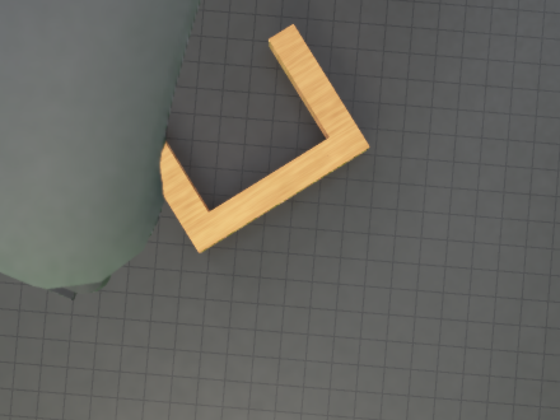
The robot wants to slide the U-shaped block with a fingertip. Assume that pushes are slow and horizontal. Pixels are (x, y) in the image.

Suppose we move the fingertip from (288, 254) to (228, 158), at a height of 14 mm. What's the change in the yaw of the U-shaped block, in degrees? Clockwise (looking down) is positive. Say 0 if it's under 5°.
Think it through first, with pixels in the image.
In the image, it goes mostly up.
The center of mass is at (256, 155).
The push's line passes left of the center of mass.
Pushing up, left of the center of mass, turns it clockwise.
Answer: 24
